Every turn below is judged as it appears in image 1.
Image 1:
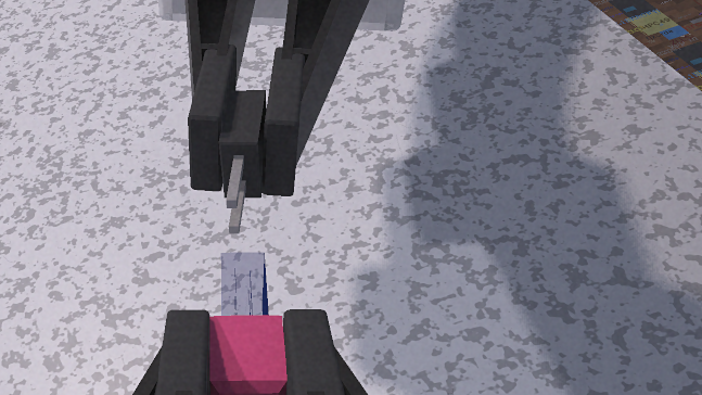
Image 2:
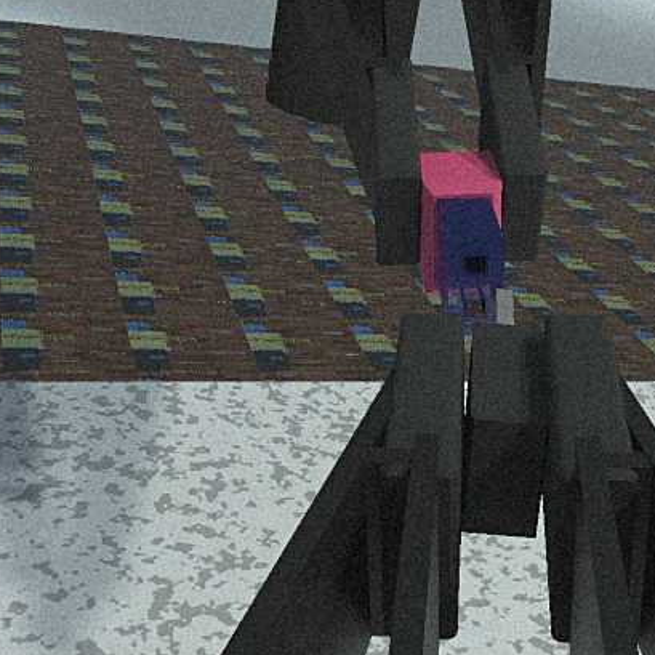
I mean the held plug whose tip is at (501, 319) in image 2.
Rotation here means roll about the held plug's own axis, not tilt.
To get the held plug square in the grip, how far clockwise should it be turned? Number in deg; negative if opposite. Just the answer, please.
4.4
